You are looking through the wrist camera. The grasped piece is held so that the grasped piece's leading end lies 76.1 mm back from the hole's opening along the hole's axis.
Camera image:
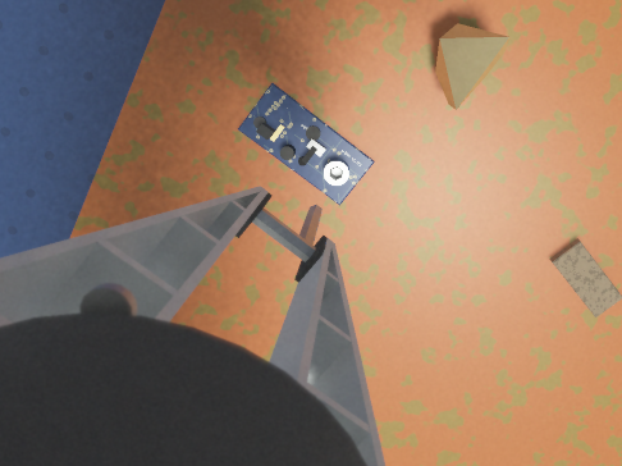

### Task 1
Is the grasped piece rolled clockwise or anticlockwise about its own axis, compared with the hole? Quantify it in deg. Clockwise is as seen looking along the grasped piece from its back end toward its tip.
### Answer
Can't tell exactly from this view: somewhere between 26 deg clockwise and 3 deg anticlockwise. A closer look or another angle would help.
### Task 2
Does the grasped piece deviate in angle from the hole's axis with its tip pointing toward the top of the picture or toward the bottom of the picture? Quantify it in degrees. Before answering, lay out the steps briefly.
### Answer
Tip at (315, 211)
30 mm back along its center line: (308, 233)
If it were straight, that would be at (305, 236)
The difference has a component of 3.2 px toward the top of the picture
At about 2.97 px/mm, that's 3.2 / 2.97 = 1.1 mm
Its back end leans asin(1.1 / 30) = 2° that way, so its tip points toward the bottom of the picture
Answer: Down, 2 deg
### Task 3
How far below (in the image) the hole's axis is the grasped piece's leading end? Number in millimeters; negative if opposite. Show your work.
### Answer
Tip at (315, 211), hole at (336, 173)
Gap along the axis ≈ 76.1 mm
Pushed straight in, it lands at (331, 169)
Its miss has a component of 3.9 px toward the top of the picture
Scale that way ≈ 1.95 px/mm
Offset = 3.9 / 1.95 = 2.0 mm
Answer: -2.0
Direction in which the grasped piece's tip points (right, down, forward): [-0.07, -0.20, 0.98]
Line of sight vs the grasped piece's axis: 14 deg
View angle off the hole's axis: 13 deg
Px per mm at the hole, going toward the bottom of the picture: 1.9
